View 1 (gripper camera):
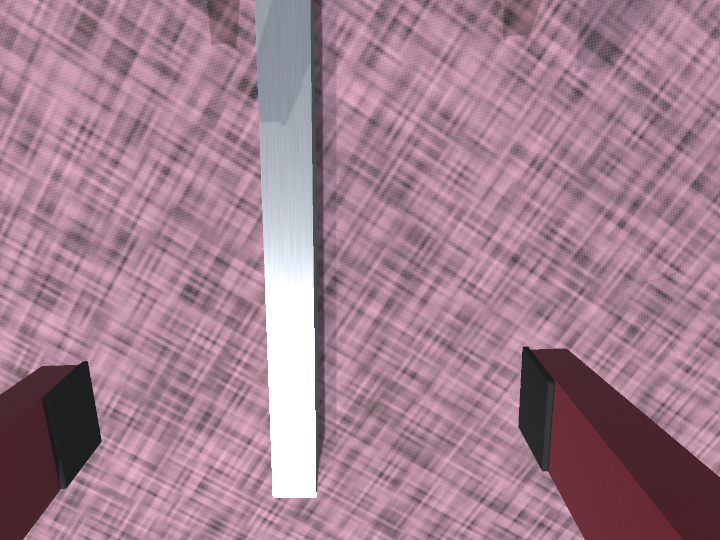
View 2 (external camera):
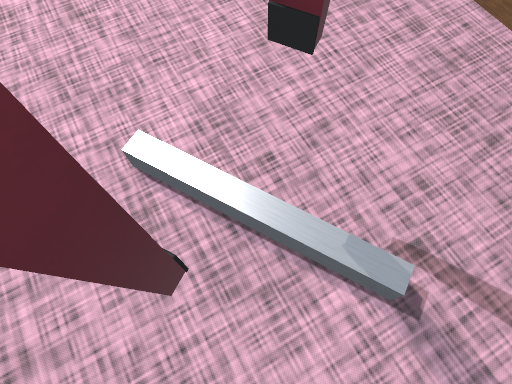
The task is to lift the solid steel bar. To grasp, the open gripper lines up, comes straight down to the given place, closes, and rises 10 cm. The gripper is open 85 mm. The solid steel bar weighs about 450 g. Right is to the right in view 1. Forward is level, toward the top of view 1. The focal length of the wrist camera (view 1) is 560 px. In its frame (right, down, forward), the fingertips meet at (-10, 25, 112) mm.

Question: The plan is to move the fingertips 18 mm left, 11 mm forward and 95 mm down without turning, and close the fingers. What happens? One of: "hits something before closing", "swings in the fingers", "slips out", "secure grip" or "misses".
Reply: secure grip

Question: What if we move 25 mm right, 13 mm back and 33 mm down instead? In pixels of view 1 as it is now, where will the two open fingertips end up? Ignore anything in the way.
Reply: (251, 381) and (572, 371)

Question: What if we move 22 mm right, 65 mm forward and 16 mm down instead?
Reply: (199, 65) and (629, 52)

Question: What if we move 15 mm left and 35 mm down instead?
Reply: (94, 335) and (422, 324)

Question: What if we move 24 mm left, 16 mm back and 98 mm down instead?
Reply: (149, 310) and (375, 302)

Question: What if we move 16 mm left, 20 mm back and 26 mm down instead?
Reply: (87, 422) and (421, 410)

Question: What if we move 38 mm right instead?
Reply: (284, 399) and (705, 384)

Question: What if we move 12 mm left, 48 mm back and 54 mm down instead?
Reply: (152, 453) and (421, 444)
